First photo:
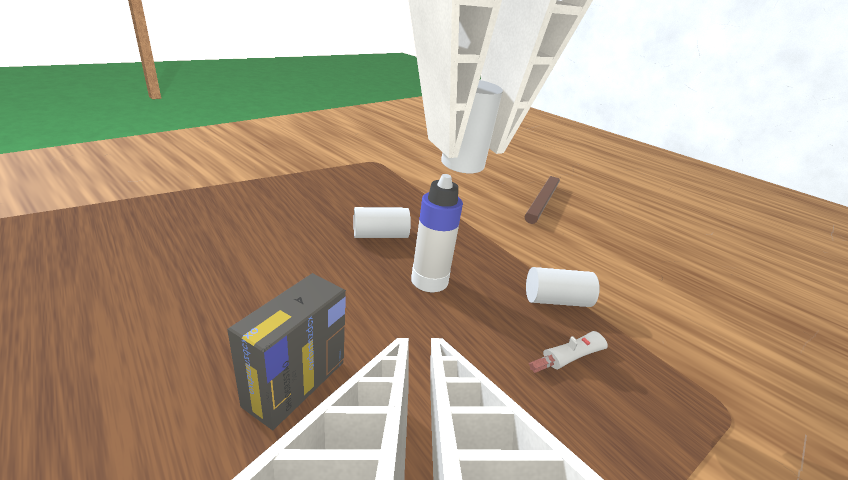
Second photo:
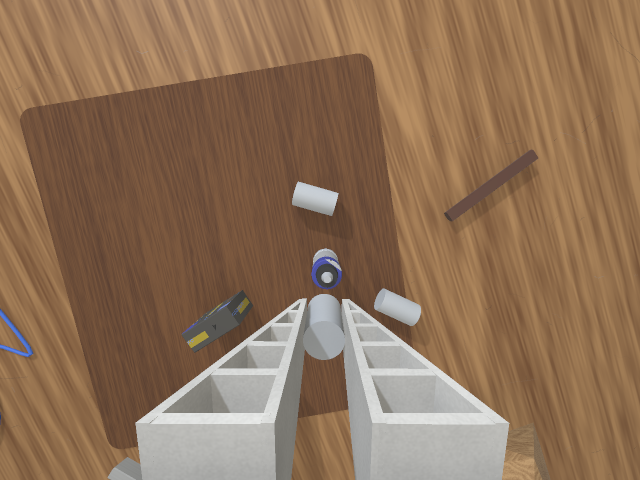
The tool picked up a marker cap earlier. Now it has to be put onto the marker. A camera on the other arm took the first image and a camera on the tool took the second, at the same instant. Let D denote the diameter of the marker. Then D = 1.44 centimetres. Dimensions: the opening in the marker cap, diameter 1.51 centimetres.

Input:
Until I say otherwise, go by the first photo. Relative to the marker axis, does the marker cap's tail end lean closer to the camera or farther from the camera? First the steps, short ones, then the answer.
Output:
Leading end at (462, 163)
30 mm back along its center line: (477, 91)
If it were straight, that would be at (476, 89)
The difference has a component of 1.0 px closer to the camera
At about 0.57 px/mm, that's 1.0 / 0.57 = 1.8 mm
Its tail end leans asin(1.8 / 30) = 3° that way, so its leading end points farther from the camera
=> Closer

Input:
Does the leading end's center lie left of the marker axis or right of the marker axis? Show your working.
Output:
Leading end at (462, 163), marker at (446, 175)
Gap along the axis ≈ 12.0 mm
Pushed straight on, it lands at (458, 189)
Its miss has a component of 13.7 px right
Scale that way ≈ 2.24 px/mm
Offset = 13.7 / 2.24 = 6.1 mm
=> Right

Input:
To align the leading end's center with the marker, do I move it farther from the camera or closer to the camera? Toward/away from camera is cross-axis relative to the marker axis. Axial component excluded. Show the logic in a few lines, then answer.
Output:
The first photo: leading end at (462, 163), marker at (446, 175)
The second photo: leading end at (324, 309), marker at (327, 279)
Let g be the gap along the axis, d the offset away from the first photo's camera, and s the offset to the right in the first photo
s ≈ 6.1 mm
In the first photo it looks 6.2 mm out along the axis: 0.92 g + 0.39 d - 0.01 s = 6.2
In the second photo it looks 16.2 mm out along the axis: 0.25 g - 0.74 d + 0.62 s = 16.2
Solving: g = 12.2 mm, d = -12.7 mm
=> Farther

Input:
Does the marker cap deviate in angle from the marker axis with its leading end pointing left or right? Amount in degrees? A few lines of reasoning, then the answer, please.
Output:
Leading end at (462, 163)
30 mm back along its center line: (477, 91)
If it were straight, that would be at (476, 89)
The difference has a component of 1.7 px right
At about 2.63 px/mm, that's 1.7 / 2.63 = 0.6 mm
Its tail end leans asin(0.6 / 30) = 1° that way, so its leading end points left
=> Left, 1 degree
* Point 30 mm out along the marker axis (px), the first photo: (457, 110)
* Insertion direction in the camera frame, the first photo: [-0.12, 0.84, 0.53]
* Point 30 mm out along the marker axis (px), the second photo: (328, 295)
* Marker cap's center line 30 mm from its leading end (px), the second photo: (324, 338)
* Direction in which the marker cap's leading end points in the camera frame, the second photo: [-0.01, -0.16, 0.99]
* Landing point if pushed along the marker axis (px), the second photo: (323, 302)

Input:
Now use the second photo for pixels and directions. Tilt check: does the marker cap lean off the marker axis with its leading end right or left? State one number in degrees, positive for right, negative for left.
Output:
1
